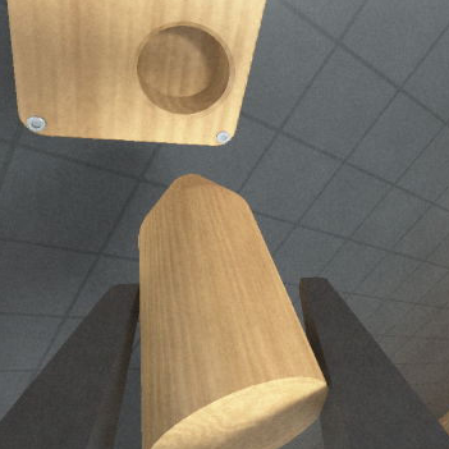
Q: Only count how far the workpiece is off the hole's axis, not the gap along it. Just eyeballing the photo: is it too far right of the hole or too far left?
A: It's too far left.
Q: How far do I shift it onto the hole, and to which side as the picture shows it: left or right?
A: 9.9 mm to the right
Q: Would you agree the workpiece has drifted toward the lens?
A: No
